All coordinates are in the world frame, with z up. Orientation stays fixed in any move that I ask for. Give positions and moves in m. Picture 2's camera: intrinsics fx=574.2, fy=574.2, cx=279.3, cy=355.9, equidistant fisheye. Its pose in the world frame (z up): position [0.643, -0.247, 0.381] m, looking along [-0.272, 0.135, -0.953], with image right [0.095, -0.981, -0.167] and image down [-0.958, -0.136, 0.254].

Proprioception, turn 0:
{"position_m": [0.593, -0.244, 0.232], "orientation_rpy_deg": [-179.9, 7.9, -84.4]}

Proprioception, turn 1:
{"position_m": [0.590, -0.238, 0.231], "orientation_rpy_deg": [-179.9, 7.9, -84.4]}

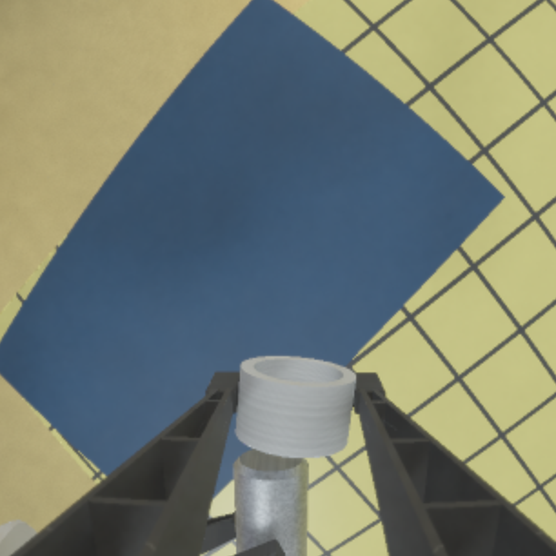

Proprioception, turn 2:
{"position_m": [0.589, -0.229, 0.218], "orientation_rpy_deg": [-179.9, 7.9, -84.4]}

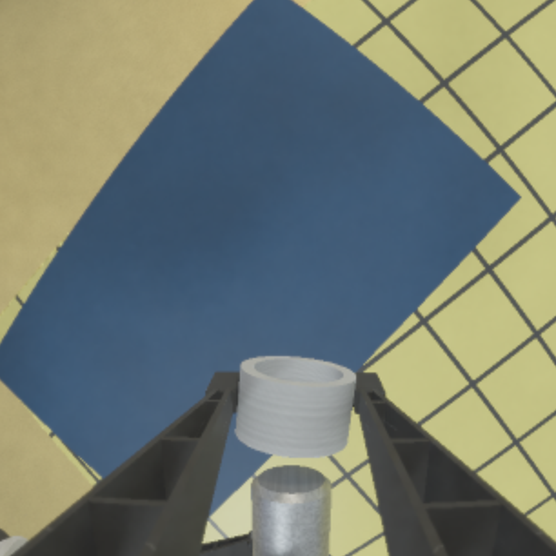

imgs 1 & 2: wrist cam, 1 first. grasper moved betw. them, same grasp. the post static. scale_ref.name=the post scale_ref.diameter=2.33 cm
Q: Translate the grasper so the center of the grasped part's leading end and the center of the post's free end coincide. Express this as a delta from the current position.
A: [-0.012, -0.002, 0.003]

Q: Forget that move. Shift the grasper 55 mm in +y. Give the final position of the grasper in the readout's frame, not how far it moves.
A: [0.589, -0.174, 0.218]

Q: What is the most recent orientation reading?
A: [-179.9, 7.9, -84.4]
